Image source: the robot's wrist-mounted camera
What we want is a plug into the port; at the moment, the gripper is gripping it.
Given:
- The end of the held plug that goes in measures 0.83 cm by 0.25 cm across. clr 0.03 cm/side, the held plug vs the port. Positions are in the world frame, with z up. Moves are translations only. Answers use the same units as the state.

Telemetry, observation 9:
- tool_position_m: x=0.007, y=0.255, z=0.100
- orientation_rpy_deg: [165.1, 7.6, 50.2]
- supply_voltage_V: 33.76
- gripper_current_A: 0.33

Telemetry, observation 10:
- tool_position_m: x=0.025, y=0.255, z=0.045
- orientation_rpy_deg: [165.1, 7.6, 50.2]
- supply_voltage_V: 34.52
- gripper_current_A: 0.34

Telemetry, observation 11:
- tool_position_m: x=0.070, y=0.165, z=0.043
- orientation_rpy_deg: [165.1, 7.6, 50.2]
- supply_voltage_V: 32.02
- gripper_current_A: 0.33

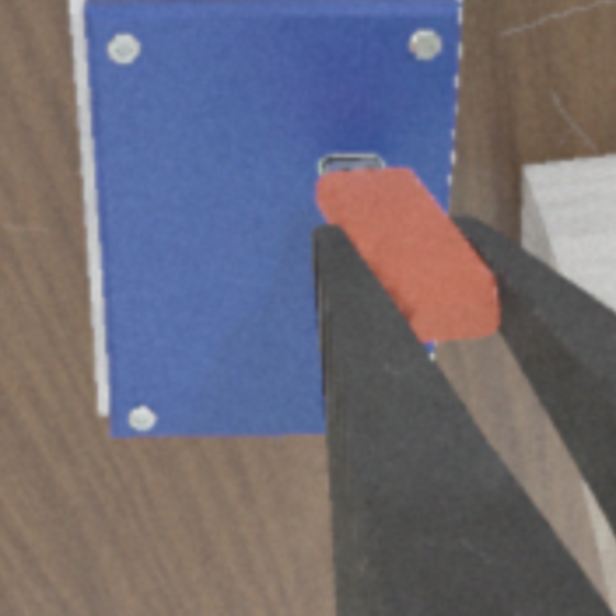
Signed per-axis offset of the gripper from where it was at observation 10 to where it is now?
x=0.045, y=-0.090, z=-0.002
